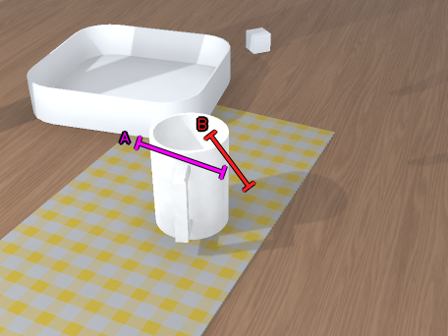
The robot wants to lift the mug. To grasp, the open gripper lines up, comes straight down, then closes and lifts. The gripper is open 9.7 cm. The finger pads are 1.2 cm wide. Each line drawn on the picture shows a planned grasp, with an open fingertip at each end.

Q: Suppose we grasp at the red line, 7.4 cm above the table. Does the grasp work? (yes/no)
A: no
